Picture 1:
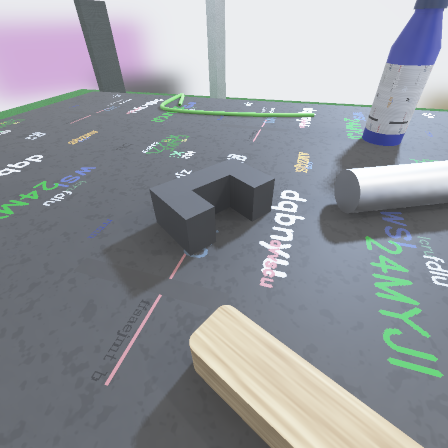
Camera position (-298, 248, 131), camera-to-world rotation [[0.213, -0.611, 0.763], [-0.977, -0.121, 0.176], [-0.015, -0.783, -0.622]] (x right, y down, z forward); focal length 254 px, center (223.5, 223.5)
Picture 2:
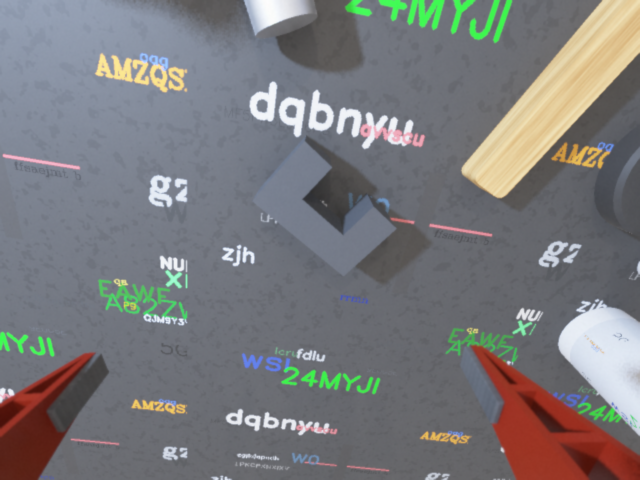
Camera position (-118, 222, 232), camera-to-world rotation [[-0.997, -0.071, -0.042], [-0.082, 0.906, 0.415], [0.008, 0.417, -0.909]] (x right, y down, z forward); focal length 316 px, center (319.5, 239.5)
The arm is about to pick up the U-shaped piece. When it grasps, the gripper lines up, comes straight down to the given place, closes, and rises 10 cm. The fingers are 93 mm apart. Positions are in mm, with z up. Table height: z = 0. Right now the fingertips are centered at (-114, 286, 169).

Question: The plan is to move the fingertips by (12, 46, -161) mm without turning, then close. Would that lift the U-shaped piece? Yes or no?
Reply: No

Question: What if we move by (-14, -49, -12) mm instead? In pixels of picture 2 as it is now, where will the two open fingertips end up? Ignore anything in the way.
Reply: (158, 171) and (554, 163)

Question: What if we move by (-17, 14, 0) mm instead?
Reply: (179, 403) and (508, 397)
